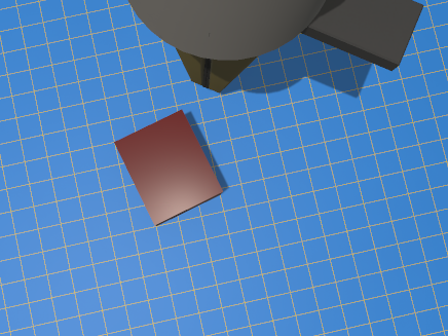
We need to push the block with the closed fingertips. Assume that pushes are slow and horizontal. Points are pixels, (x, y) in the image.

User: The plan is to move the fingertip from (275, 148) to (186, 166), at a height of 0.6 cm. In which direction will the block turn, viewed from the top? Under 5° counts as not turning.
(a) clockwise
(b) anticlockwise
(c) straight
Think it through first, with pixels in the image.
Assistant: In the image, it goes mostly left.
The center of mass is at (169, 169).
The push's line passes through the center of mass.
Pushing left, through the center of mass, slides it with almost no turn.
Answer: c
